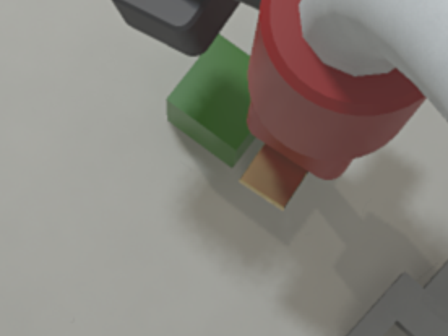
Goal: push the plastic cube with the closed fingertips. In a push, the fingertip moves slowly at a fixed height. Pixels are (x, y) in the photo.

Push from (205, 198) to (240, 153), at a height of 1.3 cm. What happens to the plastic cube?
It slides, and turns counterclockwise by about 20° (seen from above).
